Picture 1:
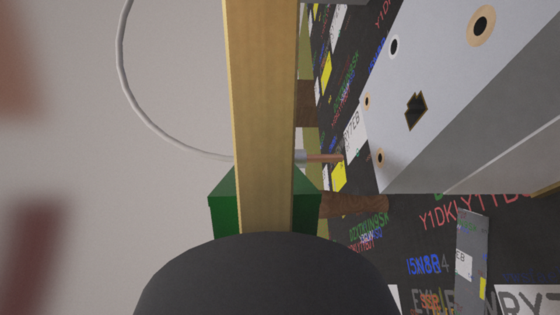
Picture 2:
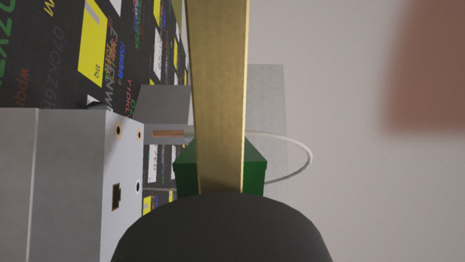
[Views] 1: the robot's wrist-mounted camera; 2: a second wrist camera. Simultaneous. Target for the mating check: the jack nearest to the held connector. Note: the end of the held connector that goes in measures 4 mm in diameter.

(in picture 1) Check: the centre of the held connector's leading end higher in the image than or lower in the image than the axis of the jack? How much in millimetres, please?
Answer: 0.0 mm

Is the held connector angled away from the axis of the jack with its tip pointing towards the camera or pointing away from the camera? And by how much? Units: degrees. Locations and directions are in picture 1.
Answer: 1° towards
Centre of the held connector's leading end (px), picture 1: (342, 157)
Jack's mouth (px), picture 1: (380, 157)
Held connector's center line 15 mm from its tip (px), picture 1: (311, 158)
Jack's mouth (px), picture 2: (118, 130)
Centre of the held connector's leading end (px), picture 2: (152, 133)
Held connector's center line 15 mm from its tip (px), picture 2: (179, 133)
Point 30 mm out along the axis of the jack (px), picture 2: (172, 130)
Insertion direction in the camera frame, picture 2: [-1.00, 0.00, -0.06]
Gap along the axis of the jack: 19.3 mm
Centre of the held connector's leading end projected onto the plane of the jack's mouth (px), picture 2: (117, 133)
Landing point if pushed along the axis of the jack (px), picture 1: (382, 157)

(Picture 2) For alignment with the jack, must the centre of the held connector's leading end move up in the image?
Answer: Yes
